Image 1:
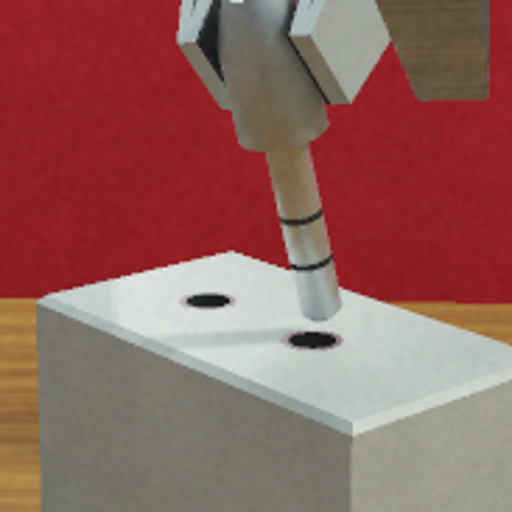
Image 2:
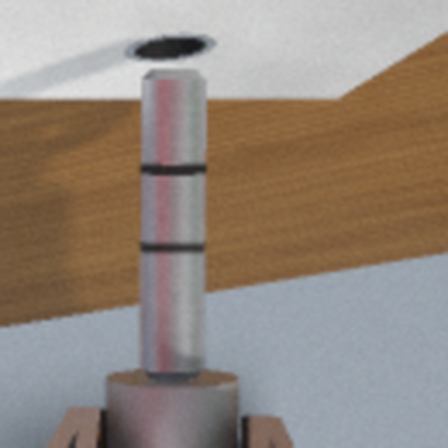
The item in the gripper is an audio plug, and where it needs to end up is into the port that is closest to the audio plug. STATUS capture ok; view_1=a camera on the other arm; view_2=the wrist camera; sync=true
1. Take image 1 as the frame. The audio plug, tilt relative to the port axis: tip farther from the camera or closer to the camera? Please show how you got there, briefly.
If it were straight, the audio plug would be seen about 72° from end-on
It's seen about 62° from end-on
Its tail end leans 72 - 62 = 10° closer to the camera, so its tip points farther from the camera
Answer: farther
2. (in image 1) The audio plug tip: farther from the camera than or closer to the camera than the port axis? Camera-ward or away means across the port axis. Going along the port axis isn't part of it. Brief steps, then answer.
Image 1: tip at [322, 314], port at [312, 340]
Image 2: tip at [173, 69], port at [170, 48]
Let g be the gap along the axis, d the offset away from image 1's camera, and s the offset to the right in image 1
s ≈ 1.5 mm
In image 1 it looks 3.9 mm out along the axis: 0.94 g + 0.33 d = 3.9
In image 2 it looks 2.0 mm out along the axis: 0.96 g - 0.26 d - 0.12 s = 2.0
Solving: g = 3.1 mm, d = 3.0 mm
Answer: farther
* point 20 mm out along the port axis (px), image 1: [313, 209]
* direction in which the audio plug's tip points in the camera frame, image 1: [0.17, 0.91, 0.39]
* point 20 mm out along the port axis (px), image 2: [190, 248]
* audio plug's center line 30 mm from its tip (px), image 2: [172, 377]
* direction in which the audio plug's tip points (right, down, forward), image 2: [0.00, -0.99, -0.17]
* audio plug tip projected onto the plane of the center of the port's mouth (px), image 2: [170, 37]
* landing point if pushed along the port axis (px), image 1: [322, 333]
